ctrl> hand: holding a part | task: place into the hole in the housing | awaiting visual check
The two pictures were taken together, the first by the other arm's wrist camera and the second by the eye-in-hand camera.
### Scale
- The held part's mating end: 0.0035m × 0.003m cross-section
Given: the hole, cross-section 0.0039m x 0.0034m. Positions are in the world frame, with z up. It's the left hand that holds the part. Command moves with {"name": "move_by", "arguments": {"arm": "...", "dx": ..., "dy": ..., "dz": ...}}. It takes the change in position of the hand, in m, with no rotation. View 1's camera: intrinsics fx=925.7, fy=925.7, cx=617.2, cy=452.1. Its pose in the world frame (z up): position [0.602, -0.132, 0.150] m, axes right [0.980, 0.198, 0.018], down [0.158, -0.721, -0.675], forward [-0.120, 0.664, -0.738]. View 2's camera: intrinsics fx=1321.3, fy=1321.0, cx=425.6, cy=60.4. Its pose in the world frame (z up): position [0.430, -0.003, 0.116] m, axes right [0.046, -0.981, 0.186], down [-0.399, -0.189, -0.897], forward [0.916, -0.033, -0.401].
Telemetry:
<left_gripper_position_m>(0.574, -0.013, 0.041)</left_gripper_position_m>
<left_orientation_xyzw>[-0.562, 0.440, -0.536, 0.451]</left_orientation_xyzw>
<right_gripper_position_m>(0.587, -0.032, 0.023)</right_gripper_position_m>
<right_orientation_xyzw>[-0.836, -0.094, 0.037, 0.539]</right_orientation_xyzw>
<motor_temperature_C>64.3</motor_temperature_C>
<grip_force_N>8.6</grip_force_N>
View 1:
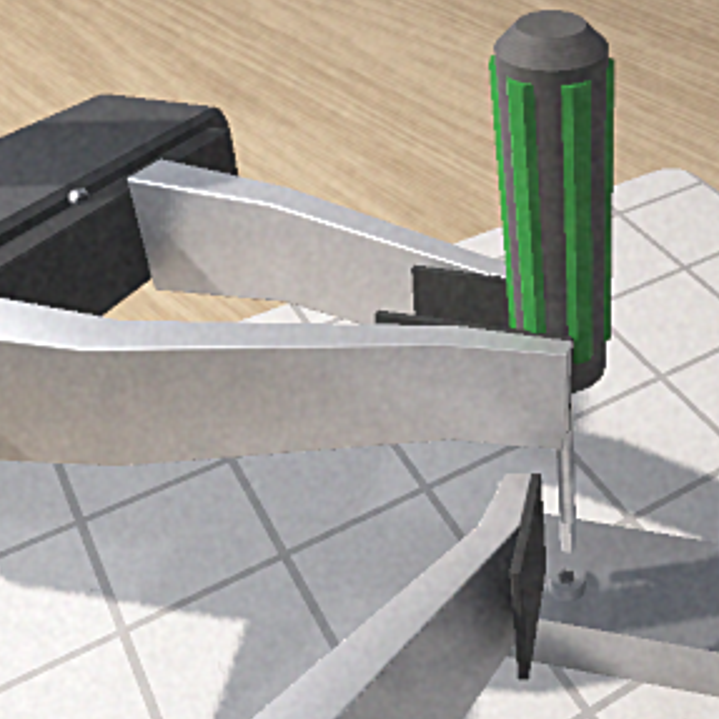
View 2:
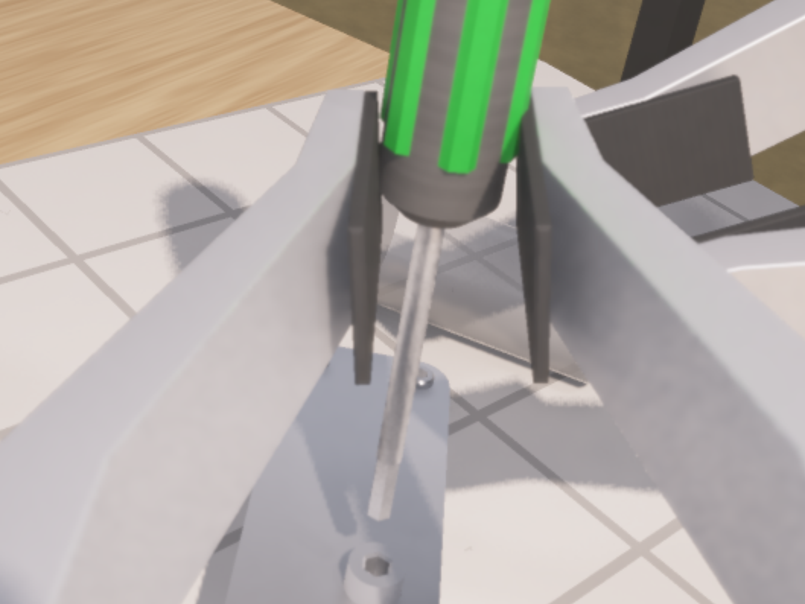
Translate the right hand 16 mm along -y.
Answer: {"name": "move_by", "arguments": {"arm": "right", "dx": 0.000, "dy": -0.016, "dz": 0.000}}

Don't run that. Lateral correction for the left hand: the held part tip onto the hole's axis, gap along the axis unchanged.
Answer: {"name": "move_by", "arguments": {"arm": "left", "dx": 0.000, "dy": -0.001, "dz": 0.000}}
